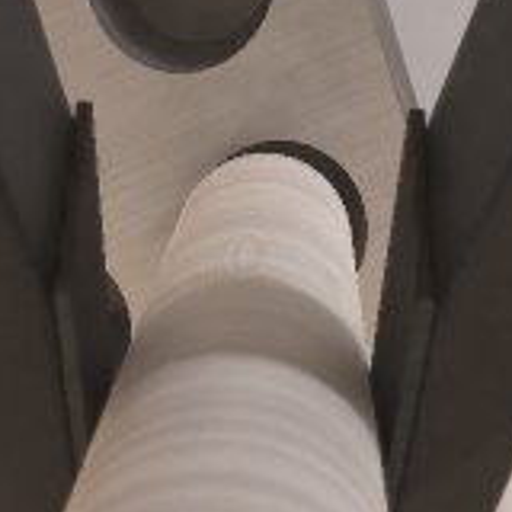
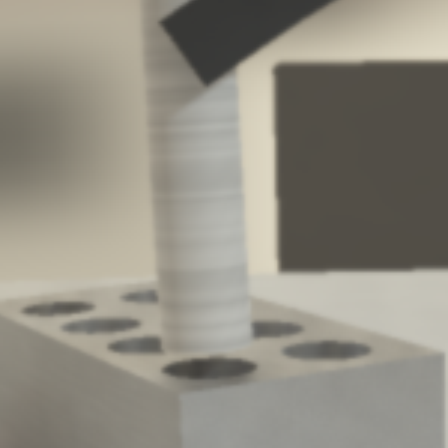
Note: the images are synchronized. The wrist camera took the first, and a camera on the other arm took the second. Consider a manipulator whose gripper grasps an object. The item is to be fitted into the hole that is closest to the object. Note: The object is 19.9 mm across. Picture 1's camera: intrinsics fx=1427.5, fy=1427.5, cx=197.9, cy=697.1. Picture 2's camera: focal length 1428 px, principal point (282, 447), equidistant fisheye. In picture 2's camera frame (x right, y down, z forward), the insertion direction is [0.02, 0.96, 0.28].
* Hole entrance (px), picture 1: (277, 235)
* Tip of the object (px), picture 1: (263, 246)
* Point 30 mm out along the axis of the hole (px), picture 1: (282, 292)
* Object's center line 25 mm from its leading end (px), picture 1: (256, 300)
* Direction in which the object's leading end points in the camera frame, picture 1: [0.07, -0.49, 0.87]
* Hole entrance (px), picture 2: (209, 367)
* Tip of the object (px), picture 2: (206, 345)
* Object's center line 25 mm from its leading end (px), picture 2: (199, 231)
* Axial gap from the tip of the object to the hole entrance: 0.46 cm
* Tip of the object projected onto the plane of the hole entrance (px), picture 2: (207, 366)
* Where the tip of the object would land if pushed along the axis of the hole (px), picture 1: (262, 238)
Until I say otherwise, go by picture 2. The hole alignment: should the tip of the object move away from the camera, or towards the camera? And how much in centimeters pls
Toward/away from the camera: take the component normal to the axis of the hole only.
Towards, 0.17 cm
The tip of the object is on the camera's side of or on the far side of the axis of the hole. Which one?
Far side
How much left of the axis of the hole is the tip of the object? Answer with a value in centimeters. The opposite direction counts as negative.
0.05
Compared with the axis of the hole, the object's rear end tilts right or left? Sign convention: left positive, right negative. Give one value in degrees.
2
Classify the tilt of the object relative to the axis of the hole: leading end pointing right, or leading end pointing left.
Right
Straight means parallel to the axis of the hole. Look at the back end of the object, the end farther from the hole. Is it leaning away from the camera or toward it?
Away
